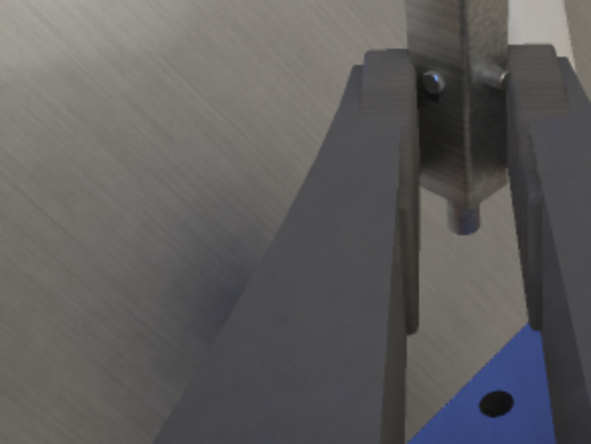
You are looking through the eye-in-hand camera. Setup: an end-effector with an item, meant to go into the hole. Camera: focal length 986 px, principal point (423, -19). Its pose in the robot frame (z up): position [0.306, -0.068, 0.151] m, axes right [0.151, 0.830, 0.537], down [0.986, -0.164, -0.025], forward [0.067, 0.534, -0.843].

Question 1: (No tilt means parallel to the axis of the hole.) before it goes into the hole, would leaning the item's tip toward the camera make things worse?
no
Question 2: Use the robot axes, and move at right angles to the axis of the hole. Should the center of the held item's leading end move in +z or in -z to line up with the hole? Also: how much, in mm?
0 mm
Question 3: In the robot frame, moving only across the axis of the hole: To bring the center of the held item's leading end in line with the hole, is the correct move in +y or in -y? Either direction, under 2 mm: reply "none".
none
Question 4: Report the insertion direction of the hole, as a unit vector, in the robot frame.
[0.96, 0.20, -0.19]
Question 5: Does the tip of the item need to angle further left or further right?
Further right
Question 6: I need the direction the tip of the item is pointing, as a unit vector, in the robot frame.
[0.95, 0.08, -0.31]
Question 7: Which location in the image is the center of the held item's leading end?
(463, 225)
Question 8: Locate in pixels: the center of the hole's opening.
(496, 403)
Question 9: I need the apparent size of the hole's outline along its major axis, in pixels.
35
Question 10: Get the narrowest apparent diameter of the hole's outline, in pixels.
26
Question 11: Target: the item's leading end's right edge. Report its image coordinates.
(480, 224)
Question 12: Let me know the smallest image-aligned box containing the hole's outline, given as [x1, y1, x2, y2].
[478, 390, 513, 417]
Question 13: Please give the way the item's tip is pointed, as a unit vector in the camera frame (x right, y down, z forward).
[0.04, 0.93, 0.37]
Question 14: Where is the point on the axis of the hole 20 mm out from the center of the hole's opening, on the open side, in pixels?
(463, 266)
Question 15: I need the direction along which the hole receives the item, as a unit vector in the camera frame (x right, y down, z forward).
[0.21, 0.92, 0.33]
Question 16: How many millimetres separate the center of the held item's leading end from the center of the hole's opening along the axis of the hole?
25 mm
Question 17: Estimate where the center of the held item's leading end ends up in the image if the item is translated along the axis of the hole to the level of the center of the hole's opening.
(504, 400)
